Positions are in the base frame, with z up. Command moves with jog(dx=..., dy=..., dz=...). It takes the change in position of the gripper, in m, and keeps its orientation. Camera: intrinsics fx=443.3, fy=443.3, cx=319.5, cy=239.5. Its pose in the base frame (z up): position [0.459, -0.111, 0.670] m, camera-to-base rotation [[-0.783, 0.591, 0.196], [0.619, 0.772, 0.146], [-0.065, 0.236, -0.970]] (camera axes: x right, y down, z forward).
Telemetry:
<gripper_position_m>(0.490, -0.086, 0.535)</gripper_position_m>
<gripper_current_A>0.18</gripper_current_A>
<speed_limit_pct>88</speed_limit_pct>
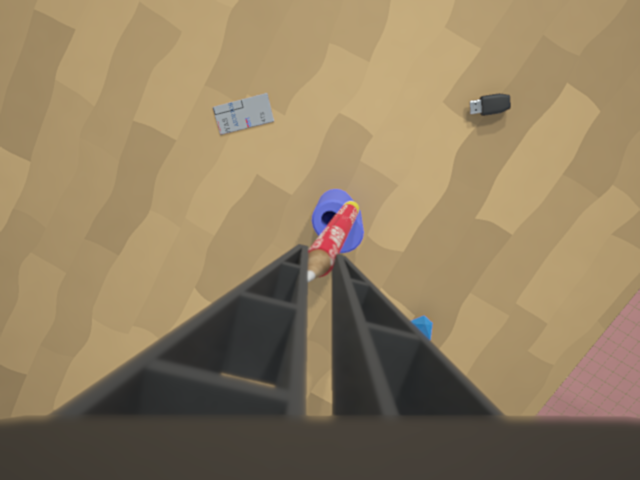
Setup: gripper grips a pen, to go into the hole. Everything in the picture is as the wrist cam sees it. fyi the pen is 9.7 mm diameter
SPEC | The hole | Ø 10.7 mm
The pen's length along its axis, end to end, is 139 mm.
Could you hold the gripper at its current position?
jog(dx=0.000, dy=0.000, dz=0.000)
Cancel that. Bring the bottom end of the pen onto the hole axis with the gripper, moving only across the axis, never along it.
jog(dx=0.013, dy=-0.003, dz=0.000)
